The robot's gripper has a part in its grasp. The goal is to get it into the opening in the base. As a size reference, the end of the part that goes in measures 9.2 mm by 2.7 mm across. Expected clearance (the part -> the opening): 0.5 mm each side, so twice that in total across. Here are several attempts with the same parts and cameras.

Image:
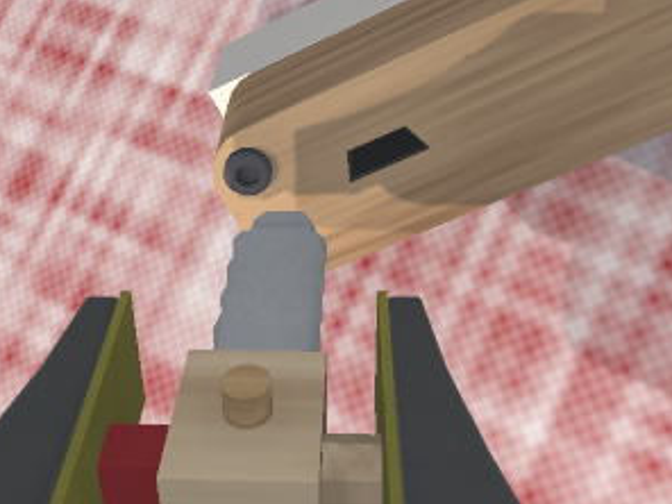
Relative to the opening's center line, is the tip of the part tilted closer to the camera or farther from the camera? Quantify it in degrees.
1° closer
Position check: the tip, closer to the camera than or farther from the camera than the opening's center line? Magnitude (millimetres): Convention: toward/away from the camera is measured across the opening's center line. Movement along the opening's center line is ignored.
6.2 mm farther
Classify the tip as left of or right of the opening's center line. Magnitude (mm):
12.8 mm left
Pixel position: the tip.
(284, 217)
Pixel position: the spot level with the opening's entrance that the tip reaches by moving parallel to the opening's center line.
(287, 192)

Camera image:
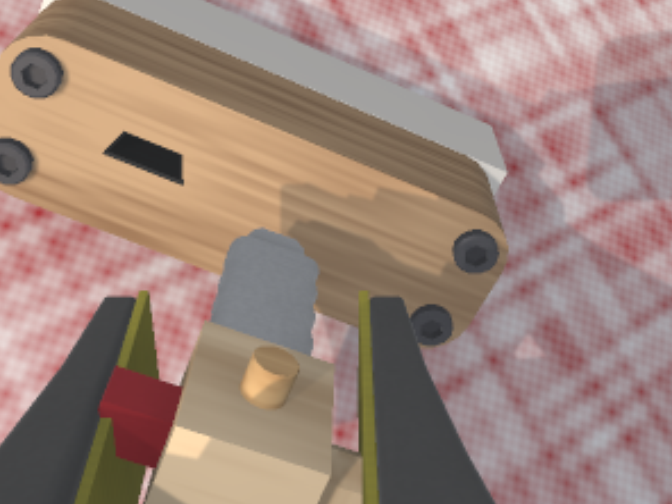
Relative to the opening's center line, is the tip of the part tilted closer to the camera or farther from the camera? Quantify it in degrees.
3° farther
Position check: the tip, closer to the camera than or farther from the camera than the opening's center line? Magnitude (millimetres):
1.9 mm farther
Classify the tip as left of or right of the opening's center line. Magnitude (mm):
19.3 mm right
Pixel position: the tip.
(276, 239)
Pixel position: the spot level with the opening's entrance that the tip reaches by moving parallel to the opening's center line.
(280, 204)

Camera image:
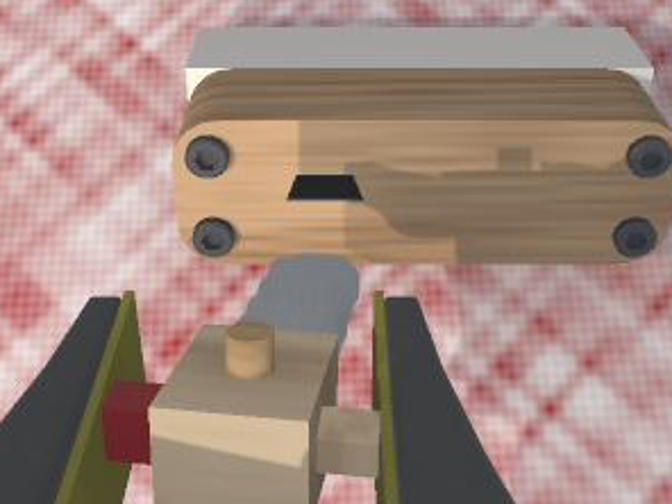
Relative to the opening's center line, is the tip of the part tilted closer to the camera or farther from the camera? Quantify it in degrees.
12° farther
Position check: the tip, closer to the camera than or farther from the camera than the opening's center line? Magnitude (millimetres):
0.3 mm closer
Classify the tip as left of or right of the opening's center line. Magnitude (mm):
0.1 mm right
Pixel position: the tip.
(323, 259)
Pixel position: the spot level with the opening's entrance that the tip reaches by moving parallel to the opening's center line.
(325, 186)

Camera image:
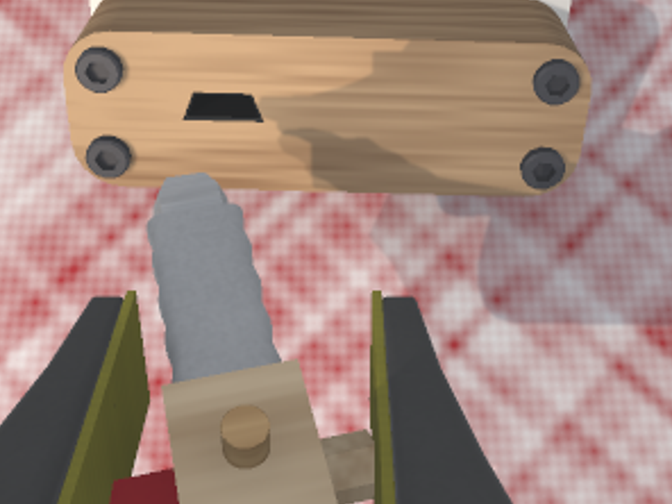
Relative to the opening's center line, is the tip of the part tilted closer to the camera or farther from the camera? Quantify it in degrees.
11° closer
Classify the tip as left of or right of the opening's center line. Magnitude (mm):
2.3 mm left
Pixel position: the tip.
(186, 179)
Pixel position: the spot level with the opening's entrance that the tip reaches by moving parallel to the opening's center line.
(207, 103)

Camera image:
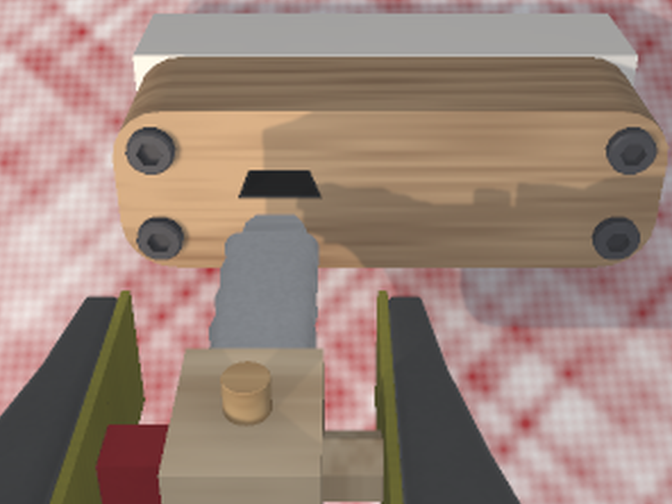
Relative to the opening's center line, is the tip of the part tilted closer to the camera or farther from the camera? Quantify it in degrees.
0°
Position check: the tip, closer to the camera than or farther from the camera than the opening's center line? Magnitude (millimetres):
0.0 mm
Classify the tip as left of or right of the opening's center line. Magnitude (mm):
0.0 mm
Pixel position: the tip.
(275, 219)
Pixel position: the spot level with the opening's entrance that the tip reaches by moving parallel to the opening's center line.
(279, 184)

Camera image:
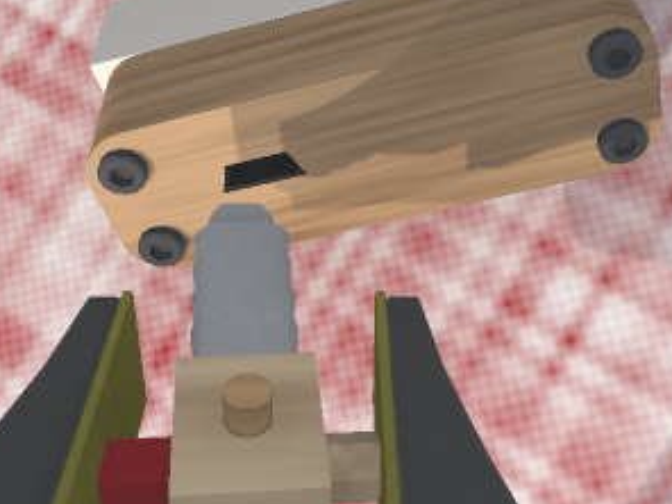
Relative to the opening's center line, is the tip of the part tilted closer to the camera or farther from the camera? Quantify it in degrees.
6° farther
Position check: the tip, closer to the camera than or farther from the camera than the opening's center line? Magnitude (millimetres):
0.9 mm farther
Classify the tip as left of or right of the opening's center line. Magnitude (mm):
2.4 mm left
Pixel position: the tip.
(240, 209)
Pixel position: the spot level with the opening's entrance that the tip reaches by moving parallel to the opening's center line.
(242, 175)

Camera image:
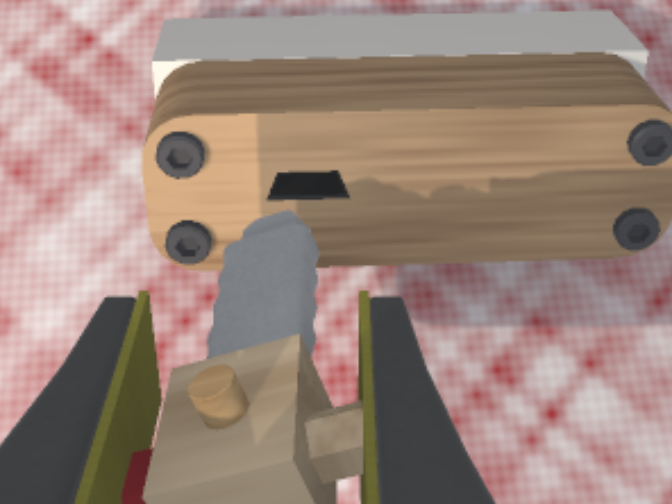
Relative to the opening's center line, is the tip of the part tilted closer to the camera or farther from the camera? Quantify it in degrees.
0°
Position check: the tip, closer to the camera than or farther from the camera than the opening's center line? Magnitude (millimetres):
0.5 mm closer
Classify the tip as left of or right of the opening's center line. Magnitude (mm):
4.6 mm left
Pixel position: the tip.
(274, 219)
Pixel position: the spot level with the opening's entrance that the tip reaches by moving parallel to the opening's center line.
(274, 183)
